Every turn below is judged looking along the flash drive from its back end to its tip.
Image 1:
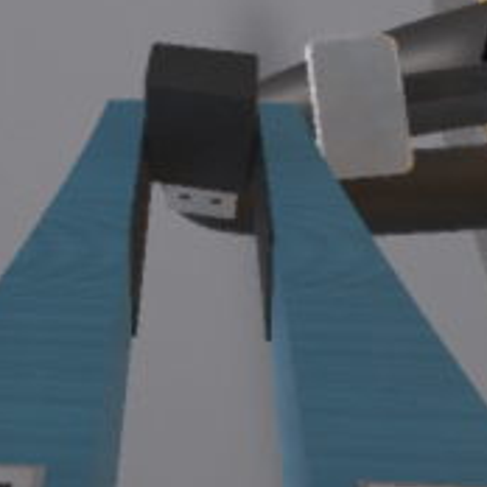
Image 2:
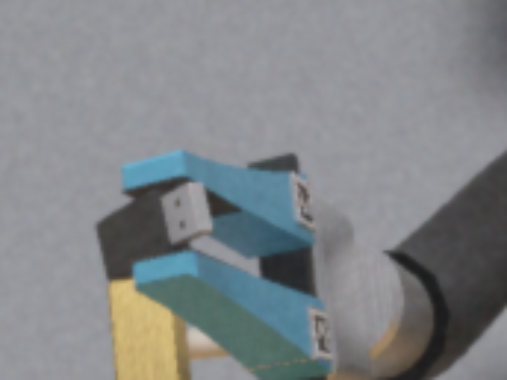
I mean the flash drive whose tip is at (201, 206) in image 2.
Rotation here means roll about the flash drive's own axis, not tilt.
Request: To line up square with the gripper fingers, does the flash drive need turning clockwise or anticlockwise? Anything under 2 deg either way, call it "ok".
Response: anticlockwise
